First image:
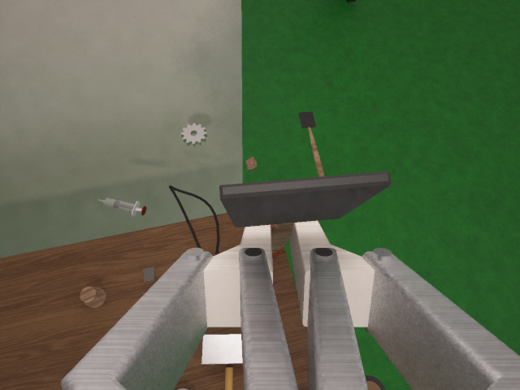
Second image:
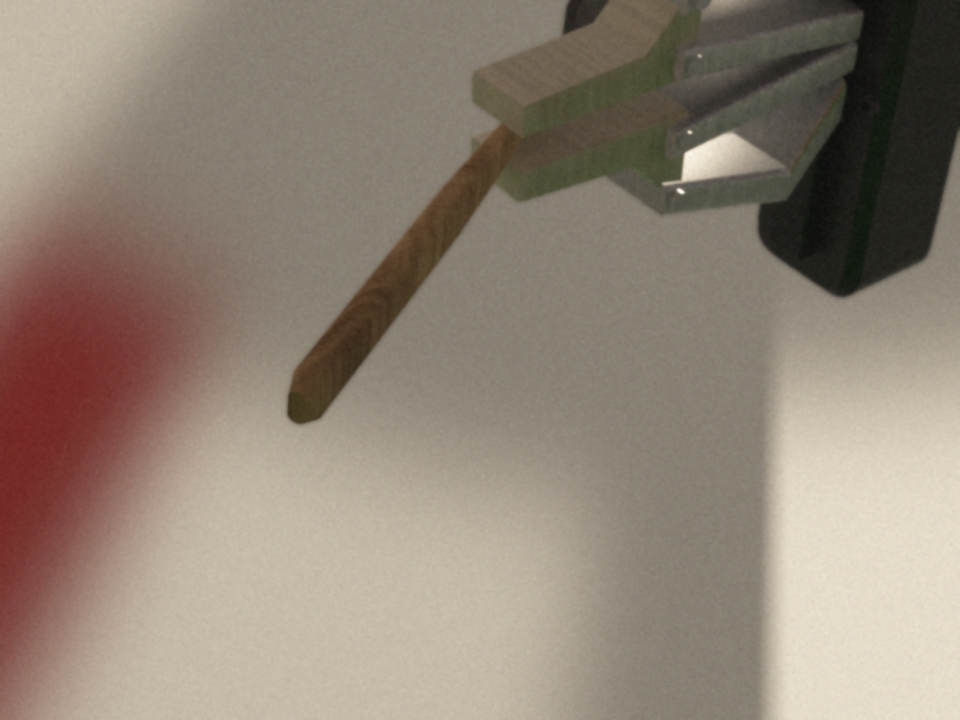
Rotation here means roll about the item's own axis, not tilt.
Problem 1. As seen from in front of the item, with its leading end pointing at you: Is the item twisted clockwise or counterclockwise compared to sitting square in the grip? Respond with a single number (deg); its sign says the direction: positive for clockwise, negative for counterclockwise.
5
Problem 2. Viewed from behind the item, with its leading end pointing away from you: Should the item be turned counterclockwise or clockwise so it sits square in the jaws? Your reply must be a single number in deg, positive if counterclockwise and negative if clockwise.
-5
